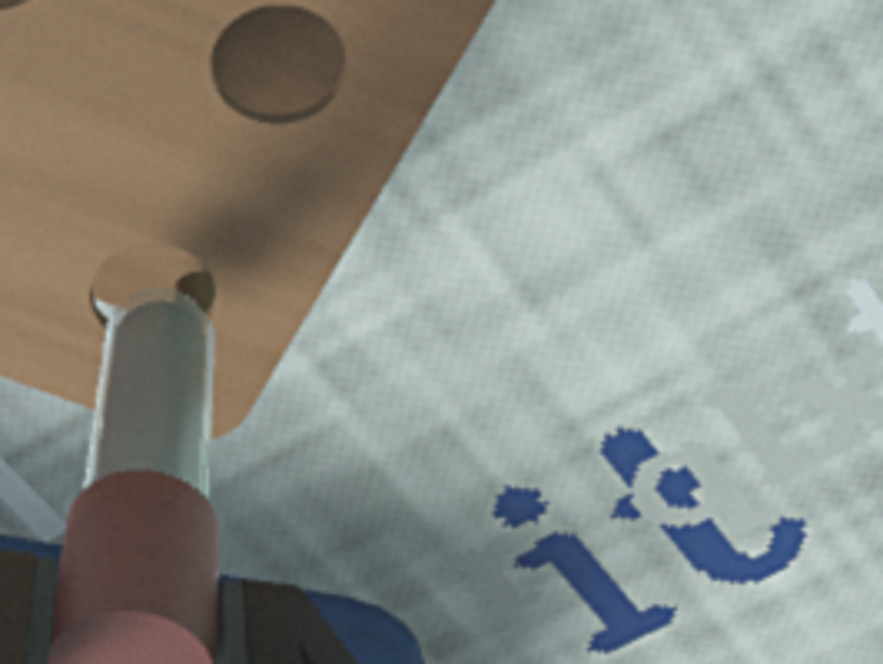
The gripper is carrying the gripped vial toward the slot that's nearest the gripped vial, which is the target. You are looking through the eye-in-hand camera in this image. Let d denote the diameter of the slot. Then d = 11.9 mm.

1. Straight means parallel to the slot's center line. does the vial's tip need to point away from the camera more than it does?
no

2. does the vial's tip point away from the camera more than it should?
yes

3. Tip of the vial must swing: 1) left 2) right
1

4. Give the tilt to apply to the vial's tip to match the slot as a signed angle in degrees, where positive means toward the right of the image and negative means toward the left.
-1.8°

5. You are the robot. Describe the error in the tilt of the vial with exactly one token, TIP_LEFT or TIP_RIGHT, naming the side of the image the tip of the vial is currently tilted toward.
TIP_RIGHT

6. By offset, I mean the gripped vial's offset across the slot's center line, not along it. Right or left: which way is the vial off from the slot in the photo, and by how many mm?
Right, 1 mm

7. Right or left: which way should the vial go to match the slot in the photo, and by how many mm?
Left, 1 mm

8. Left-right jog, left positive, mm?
1 mm
